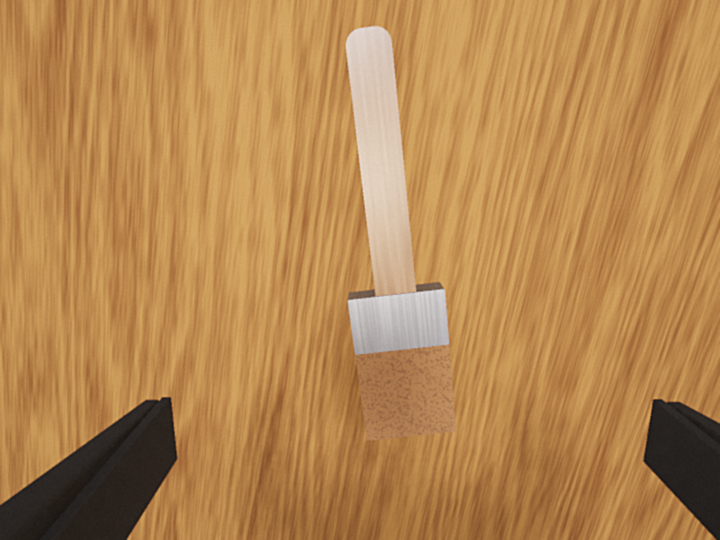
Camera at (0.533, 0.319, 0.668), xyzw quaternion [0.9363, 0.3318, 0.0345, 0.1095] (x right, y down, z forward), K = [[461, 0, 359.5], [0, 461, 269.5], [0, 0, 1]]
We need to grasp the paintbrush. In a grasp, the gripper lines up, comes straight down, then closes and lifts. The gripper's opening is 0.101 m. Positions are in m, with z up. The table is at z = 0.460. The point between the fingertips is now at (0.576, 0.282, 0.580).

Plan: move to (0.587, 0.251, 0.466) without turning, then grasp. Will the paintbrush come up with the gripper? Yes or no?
Yes

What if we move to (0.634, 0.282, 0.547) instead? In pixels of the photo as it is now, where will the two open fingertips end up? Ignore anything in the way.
(378, 475) and (714, 477)

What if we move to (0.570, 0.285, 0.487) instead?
(256, 285) and (505, 286)
